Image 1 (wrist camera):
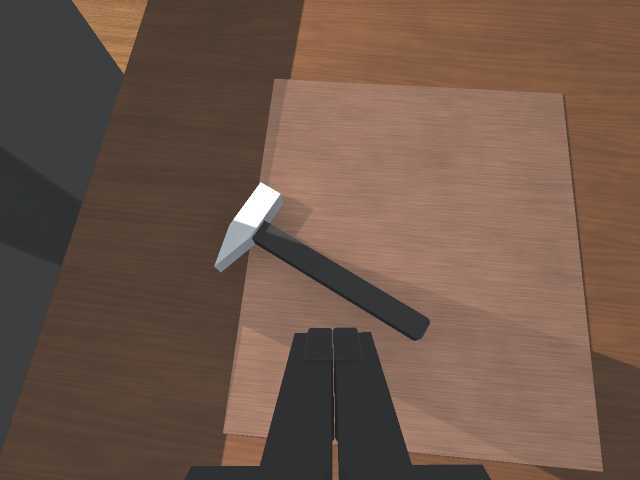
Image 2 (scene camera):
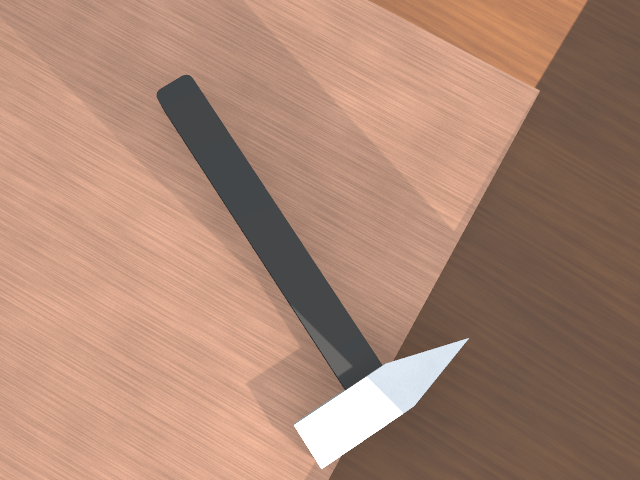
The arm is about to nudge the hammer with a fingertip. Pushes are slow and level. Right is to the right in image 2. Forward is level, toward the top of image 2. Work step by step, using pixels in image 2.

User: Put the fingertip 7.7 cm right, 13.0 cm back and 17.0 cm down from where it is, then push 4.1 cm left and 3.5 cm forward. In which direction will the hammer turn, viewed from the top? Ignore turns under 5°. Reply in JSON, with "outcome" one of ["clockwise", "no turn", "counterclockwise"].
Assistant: Center of mass: [359, 381]
Path: [521, 391] to [423, 309]
Looking along the push, its line passes 4.2 cm right of the center of mass.
Pushing on the right turns it counterclockwise.
Answer: {"outcome": "counterclockwise"}
